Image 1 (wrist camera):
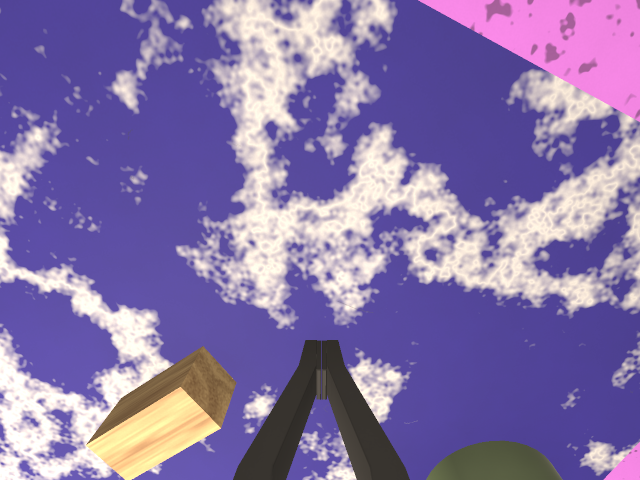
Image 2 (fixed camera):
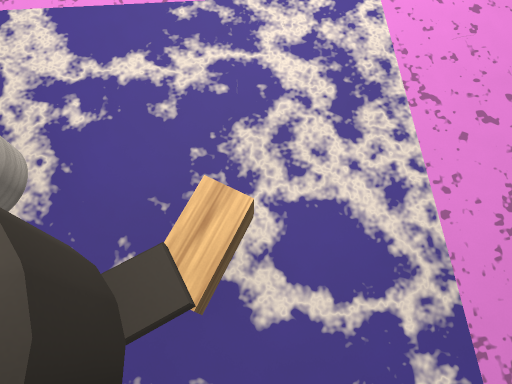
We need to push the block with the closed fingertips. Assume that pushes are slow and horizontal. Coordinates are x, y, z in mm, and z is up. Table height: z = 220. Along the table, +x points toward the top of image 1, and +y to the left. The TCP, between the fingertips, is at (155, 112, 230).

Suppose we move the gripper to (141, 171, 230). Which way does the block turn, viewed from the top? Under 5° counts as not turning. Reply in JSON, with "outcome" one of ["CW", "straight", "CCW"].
{"outcome": "CCW"}

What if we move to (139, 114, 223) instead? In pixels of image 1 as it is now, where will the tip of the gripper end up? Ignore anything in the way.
(316, 372)

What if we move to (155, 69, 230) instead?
(412, 354)

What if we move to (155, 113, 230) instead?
(319, 354)

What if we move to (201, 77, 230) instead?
(402, 264)
